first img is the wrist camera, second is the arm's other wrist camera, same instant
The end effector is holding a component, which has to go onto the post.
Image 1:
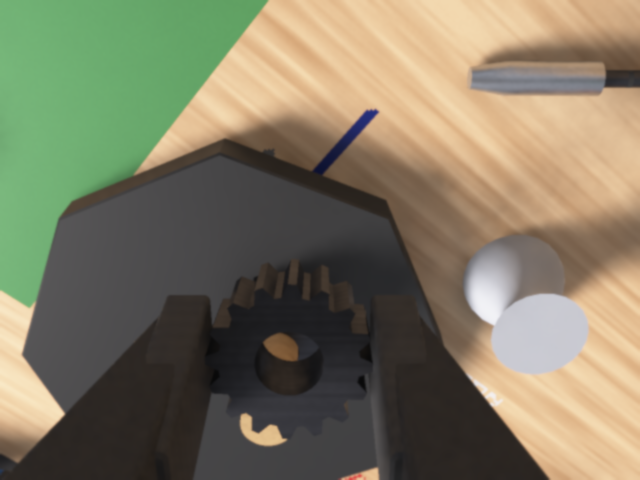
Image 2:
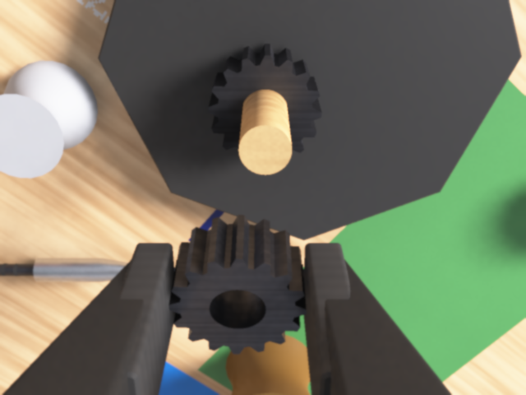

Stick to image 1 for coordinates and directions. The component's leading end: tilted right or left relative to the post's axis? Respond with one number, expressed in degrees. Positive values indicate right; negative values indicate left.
+1
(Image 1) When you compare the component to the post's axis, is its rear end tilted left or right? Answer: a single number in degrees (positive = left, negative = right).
+1
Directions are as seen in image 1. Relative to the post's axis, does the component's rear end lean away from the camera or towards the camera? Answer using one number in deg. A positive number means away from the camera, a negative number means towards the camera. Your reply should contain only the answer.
-10
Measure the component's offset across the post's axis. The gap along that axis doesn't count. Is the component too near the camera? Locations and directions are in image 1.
Yes
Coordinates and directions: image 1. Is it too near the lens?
Yes
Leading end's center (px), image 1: [292, 332]
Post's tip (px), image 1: [267, 424]
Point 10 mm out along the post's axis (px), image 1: [263, 465]
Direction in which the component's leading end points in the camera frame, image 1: [0.00, -0.27, 0.96]
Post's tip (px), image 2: [265, 150]
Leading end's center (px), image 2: [239, 264]
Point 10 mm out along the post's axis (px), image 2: [265, 172]
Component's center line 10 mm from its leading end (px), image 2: [238, 302]
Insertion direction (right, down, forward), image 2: [0.00, -0.44, 0.90]
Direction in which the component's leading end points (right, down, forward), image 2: [0.00, -0.60, 0.80]
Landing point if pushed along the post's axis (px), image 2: [240, 254]
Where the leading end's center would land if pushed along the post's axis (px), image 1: [293, 319]
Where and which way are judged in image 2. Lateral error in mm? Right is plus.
-4 mm
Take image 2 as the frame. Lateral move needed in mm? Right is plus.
4 mm
